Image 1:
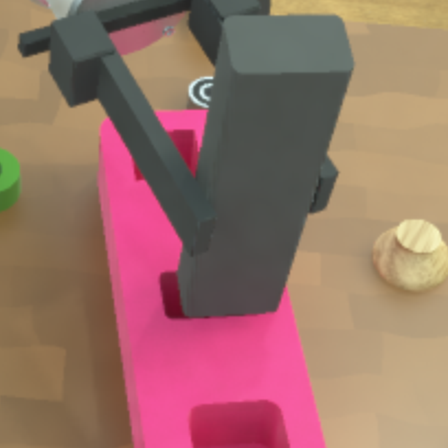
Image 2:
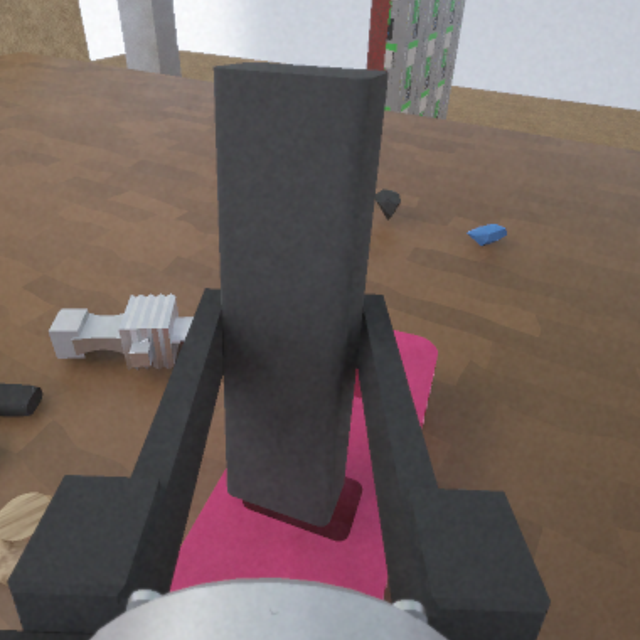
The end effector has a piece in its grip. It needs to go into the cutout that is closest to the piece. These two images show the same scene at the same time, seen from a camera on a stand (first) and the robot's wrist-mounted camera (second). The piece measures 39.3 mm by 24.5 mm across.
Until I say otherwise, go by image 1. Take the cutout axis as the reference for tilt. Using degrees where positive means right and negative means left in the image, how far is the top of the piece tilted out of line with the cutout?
3°

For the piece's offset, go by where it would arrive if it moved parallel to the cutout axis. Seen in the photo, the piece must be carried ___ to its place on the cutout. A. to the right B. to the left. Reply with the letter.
B

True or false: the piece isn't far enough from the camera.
False

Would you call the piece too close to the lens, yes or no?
No

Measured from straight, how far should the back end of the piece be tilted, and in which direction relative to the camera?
7°, away from the camera

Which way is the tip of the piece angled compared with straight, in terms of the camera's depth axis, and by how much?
Away from the camera, 7°

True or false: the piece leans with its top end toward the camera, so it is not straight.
True

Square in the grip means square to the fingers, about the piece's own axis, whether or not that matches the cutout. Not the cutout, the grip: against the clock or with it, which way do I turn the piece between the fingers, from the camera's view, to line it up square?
against
